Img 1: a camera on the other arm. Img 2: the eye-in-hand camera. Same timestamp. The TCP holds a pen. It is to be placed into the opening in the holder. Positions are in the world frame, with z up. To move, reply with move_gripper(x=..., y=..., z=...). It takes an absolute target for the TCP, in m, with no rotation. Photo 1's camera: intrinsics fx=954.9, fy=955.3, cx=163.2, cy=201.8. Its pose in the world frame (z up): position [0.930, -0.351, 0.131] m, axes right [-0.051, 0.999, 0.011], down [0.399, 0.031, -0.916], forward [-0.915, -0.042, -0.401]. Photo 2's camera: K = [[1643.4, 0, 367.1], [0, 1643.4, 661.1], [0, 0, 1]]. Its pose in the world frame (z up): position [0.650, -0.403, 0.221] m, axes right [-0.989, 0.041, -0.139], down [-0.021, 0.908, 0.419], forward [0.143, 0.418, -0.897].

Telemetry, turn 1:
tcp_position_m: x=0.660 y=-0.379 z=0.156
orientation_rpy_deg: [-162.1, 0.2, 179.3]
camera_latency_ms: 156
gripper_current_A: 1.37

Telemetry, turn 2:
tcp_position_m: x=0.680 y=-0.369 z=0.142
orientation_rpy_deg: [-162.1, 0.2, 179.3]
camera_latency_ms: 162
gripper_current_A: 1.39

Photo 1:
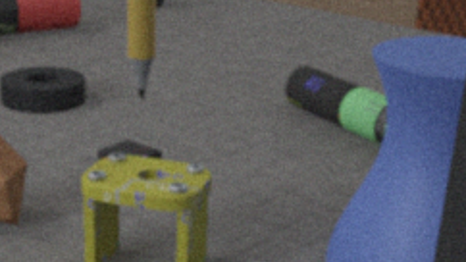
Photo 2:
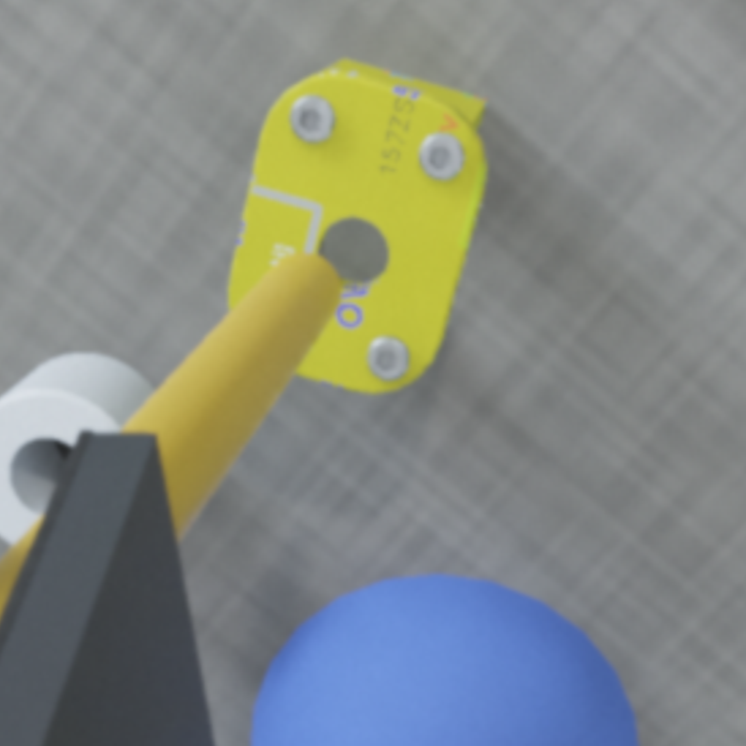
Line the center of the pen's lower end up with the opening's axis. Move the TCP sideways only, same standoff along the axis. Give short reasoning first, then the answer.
Now at x=0.680 y=-0.369 z=0.142
Move by x=0.000 y=0.003 z=0.000
x: 0.680 + 0.000 = 0.680
y: -0.369 + 0.003 = -0.366
z: 0.142 + 0.000 = 0.142
Final answer: move_gripper(x=0.680, y=-0.366, z=0.142)

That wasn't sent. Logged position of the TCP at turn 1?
x=0.660 y=-0.379 z=0.156

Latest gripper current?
1.39 A
